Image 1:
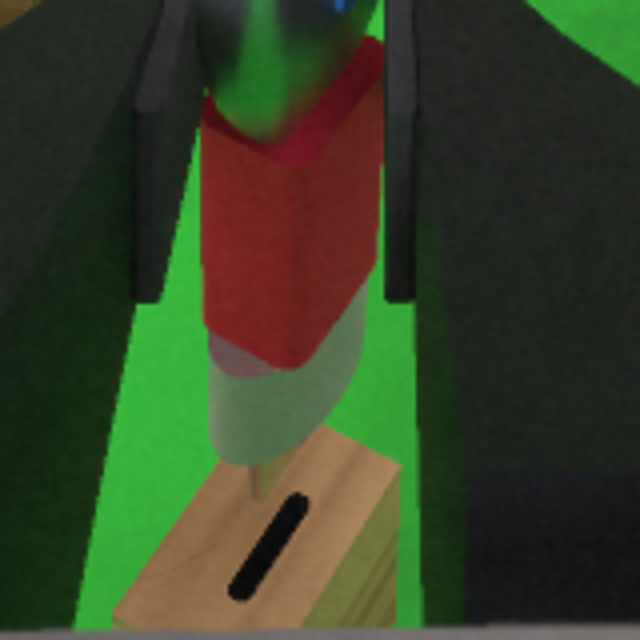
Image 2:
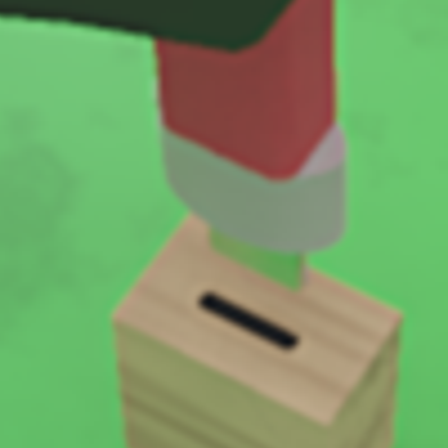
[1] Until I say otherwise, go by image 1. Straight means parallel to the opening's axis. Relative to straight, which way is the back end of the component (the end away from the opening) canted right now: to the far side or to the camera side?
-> Camera side

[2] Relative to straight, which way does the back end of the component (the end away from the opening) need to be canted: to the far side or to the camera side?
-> Far side

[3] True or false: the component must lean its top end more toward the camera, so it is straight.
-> False

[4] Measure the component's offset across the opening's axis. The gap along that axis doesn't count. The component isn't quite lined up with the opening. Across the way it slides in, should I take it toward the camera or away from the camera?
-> toward

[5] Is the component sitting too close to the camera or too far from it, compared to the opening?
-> Too far

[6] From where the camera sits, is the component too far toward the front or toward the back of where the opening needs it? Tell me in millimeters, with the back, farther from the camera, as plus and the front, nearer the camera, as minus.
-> +1 mm

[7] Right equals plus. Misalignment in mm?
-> 2 mm

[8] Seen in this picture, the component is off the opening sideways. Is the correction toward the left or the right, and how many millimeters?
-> Toward the left, 2 mm
